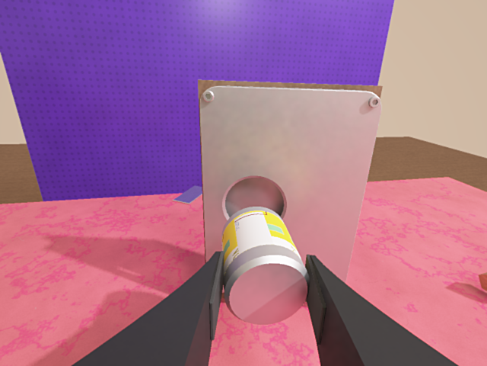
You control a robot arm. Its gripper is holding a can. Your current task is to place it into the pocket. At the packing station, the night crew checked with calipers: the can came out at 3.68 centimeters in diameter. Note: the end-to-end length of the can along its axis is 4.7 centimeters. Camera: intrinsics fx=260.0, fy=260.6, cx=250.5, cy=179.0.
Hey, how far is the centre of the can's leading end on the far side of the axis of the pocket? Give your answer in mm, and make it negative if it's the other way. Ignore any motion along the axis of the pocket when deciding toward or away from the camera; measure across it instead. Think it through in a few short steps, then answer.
Leading end at [253, 233], pocket at [254, 206]
Gap along the axis ≈ 23.9 mm
Pushed straight in, it lands at [254, 213]
Its miss has a component of 7.5 px to the far side
Scale that way ≈ 1.35 px/mm
Offset = 7.5 / 1.35 = 5.6 mm
Answer: 5.6
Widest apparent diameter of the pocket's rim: 59 px
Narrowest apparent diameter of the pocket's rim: 53 px
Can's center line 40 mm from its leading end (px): [266, 283]
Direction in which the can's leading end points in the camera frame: [-0.13, -0.36, 0.93]
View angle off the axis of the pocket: 27 deg
